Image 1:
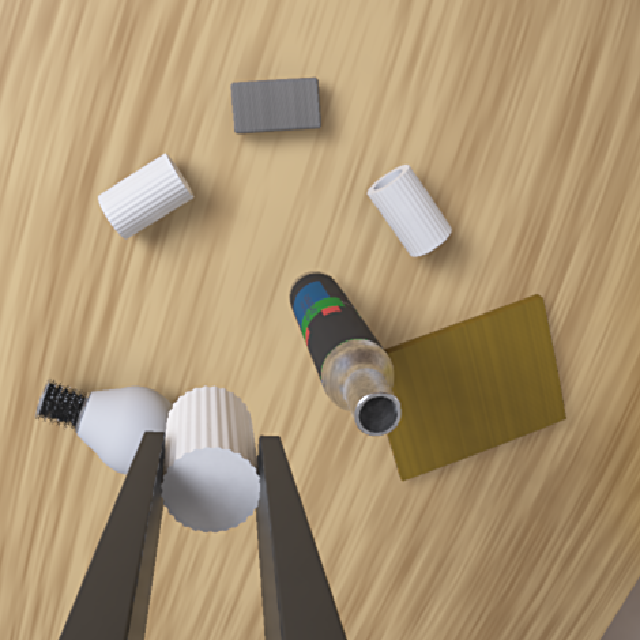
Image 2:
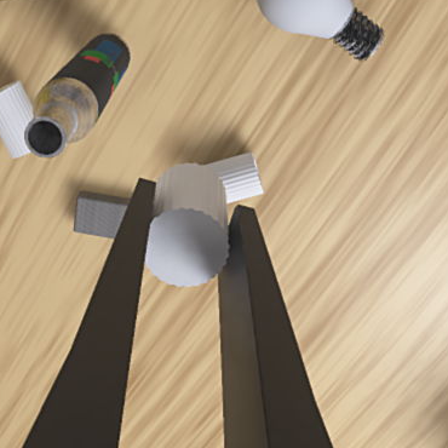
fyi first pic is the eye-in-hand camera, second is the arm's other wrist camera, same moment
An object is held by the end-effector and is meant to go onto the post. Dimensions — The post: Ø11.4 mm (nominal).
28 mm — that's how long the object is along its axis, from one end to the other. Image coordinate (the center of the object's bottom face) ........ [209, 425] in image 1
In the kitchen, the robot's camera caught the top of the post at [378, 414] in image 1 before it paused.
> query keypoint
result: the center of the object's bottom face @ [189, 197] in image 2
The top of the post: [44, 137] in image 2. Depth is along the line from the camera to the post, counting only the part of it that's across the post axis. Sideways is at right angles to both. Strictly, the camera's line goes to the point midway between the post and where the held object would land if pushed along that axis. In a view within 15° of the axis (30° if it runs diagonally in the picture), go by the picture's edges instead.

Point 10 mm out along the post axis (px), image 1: [387, 432]
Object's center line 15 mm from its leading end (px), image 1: [210, 457]
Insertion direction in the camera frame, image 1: [-0.01, -0.34, 0.94]
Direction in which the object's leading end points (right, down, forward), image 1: [-0.02, -0.36, 0.93]
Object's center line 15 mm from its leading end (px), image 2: [187, 222]
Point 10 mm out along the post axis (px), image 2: [35, 150]
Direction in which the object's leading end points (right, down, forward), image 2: [0.03, -0.28, 0.96]
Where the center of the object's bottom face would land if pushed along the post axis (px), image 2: [190, 182]
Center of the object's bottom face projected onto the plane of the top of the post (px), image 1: [209, 407]
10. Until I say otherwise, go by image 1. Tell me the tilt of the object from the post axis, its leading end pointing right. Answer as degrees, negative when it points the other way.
0
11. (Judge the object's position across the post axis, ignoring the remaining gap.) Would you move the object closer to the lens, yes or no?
No
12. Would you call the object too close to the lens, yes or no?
Yes
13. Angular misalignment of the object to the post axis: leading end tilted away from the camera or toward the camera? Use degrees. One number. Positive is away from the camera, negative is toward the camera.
-1
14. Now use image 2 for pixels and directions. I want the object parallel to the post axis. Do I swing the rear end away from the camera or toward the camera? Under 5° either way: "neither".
neither
